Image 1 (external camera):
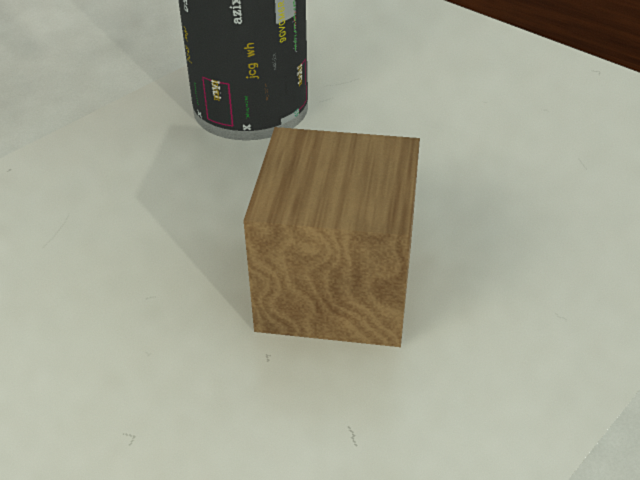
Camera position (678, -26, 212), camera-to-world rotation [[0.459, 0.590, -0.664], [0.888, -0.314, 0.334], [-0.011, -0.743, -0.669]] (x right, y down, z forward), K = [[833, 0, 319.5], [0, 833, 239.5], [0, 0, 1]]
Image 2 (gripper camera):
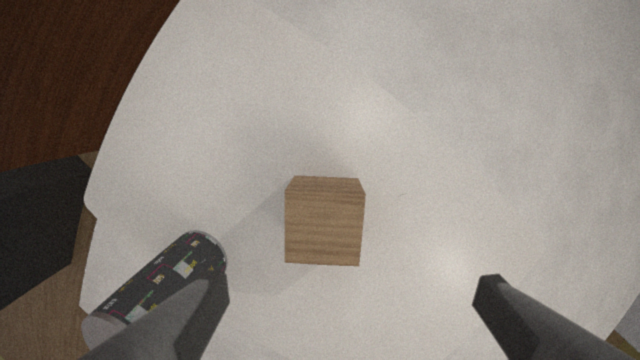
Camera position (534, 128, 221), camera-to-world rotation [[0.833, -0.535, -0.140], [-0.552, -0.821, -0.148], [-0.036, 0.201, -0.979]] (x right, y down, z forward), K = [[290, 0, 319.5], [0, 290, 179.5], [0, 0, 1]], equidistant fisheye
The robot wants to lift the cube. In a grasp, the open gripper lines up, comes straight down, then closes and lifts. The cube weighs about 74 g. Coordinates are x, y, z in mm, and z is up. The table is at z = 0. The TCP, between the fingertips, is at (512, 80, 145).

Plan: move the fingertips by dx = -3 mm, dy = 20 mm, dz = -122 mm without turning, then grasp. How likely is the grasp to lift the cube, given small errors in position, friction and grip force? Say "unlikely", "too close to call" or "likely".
too close to call

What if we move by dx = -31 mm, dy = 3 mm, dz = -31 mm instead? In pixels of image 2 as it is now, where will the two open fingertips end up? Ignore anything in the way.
(197, 272) and (379, 284)

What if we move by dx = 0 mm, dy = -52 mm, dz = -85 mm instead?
(323, 274) and (445, 273)
